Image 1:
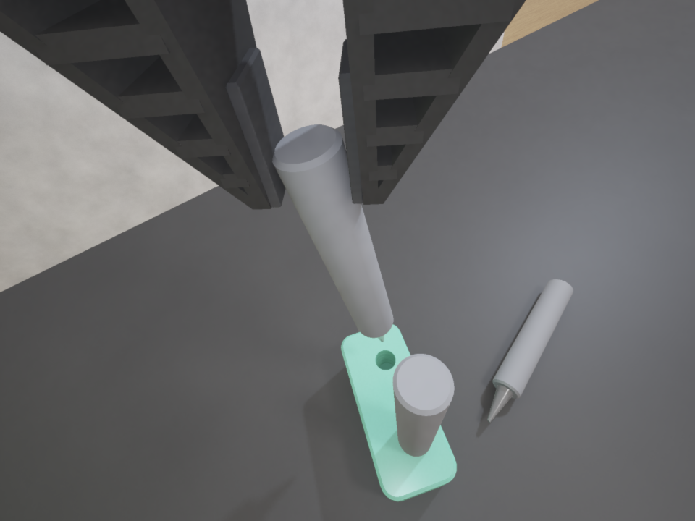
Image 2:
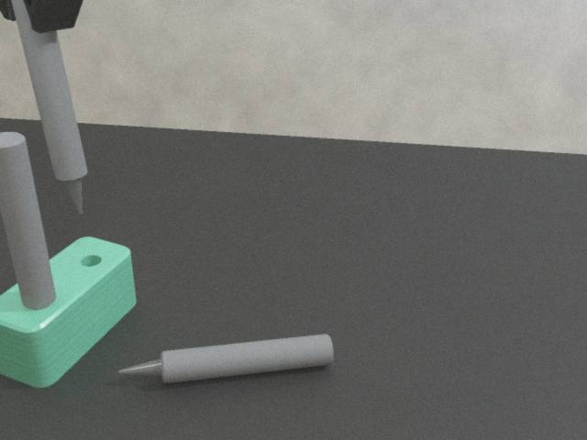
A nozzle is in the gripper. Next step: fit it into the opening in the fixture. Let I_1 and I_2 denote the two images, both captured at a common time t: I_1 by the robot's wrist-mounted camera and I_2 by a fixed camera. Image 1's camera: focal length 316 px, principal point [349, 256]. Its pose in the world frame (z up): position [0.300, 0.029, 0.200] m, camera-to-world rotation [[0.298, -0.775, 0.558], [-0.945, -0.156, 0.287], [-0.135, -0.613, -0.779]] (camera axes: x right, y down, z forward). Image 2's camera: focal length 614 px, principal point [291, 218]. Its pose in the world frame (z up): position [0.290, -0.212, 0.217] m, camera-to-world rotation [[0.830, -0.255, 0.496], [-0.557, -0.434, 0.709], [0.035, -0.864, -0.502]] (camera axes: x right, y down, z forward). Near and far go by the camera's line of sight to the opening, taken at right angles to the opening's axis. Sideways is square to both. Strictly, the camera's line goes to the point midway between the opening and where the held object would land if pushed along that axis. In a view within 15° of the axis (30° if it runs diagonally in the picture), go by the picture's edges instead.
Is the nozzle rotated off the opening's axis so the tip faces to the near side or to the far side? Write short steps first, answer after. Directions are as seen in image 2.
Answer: If it were straight, the nozzle would be seen about 61° from end-on
It's seen about 66° from end-on
Its rear end leans 66 - 61 = 5° to the far side, so its tip points to the near side
Final answer: Near side
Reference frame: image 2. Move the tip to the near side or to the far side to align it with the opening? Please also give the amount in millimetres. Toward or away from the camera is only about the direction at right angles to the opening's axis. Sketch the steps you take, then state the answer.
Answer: Image 2: tip at [80, 213], opening at [91, 260]
Image 1: tip at [382, 340], opening at [385, 360]
Let g be the gap along the axis, d the offset away from image 2's camera, and s the offset to the right in image 2
s ≈ -1.4 mm
In image 2 it looks 22.8 mm out along the axis: 0.84 g + 0.54 d = 22.8
In image 1 it looks -0.2 mm across the axis (right is positive): -0.83 d + 0.56 s = -0.2
Solving: g = 27.6 mm, d = -0.7 mm
Final answer: 0.7 mm to the far side
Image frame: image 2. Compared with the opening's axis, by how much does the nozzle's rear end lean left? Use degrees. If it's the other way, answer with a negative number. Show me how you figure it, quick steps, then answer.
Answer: Tip at [80, 213]
50 mm back along its center line: [56, 109]
If it were straight, that would be at [64, 111]
The difference has a component of 7.8 px left
At about 2.46 px/mm, that's 7.8 / 2.46 = 3.2 mm
Its rear end leans asin(3.2 / 50) = 4° that way, so its tip points right
Final answer: 4
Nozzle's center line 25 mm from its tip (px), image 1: [372, 314]
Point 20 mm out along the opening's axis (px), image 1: [383, 344]
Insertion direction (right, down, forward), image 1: [0.13, 0.61, 0.78]
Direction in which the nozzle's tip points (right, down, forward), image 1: [0.23, 0.59, 0.77]
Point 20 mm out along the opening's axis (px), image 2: [85, 225]
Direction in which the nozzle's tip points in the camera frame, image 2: [0.05, 0.89, 0.46]
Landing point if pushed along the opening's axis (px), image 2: [88, 261]
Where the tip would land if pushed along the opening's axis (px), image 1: [385, 363]
